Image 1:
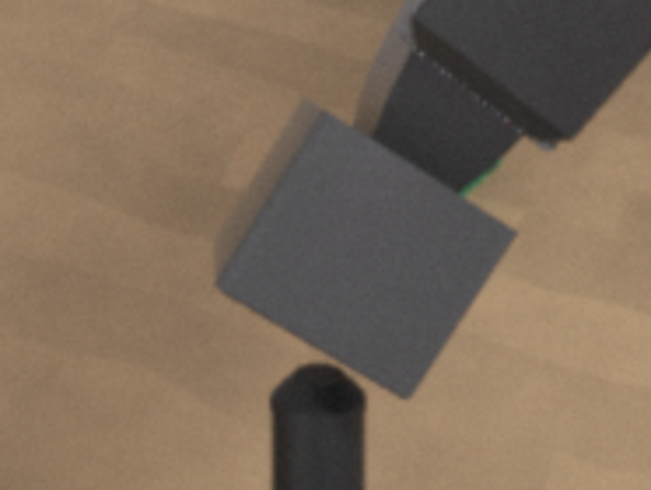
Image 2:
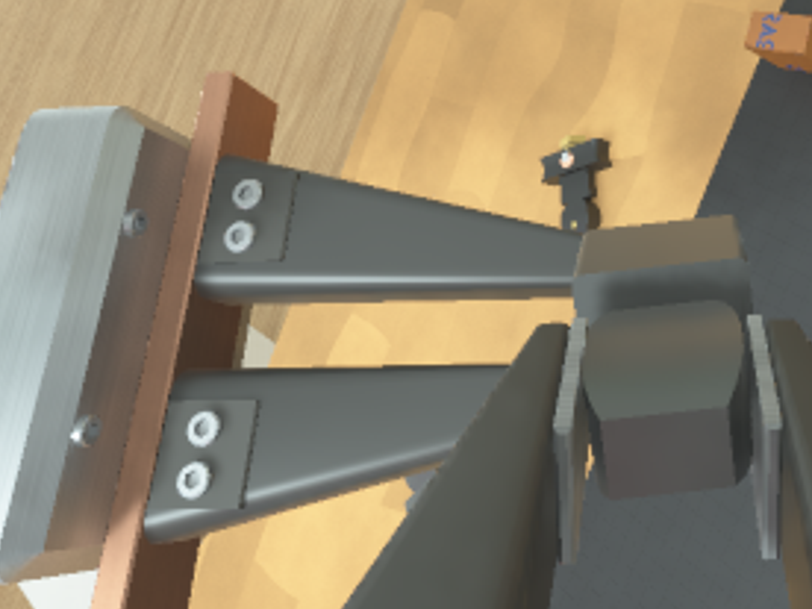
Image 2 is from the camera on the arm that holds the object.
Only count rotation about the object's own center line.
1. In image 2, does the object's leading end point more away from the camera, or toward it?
Away
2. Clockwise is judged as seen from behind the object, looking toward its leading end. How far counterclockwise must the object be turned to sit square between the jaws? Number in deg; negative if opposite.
-6
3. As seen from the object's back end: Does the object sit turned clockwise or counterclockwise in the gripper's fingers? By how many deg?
6° counterclockwise
